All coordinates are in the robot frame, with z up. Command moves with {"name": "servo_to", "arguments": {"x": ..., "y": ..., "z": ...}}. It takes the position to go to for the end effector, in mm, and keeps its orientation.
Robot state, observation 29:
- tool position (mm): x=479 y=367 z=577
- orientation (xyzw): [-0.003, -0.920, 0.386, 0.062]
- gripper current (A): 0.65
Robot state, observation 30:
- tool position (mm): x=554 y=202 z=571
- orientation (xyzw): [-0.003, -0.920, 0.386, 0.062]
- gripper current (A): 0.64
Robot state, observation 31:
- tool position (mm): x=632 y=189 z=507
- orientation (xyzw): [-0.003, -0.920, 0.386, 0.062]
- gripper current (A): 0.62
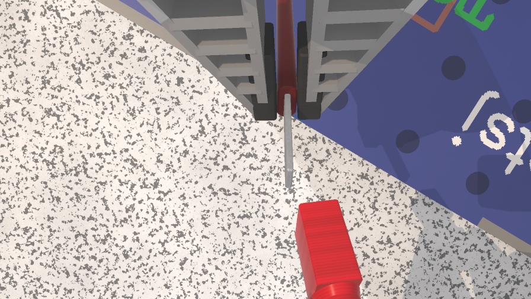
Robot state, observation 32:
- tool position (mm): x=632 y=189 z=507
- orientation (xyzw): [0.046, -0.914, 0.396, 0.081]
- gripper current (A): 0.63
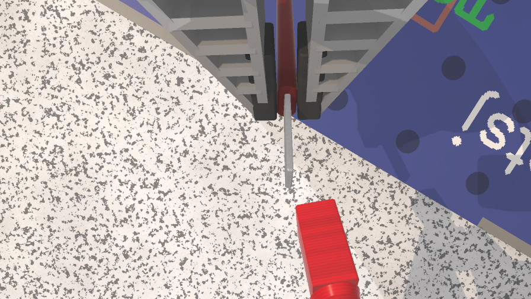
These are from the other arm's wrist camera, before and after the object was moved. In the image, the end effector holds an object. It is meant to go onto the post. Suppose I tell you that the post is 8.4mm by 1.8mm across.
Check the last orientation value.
[0.046, -0.914, 0.396, 0.081]
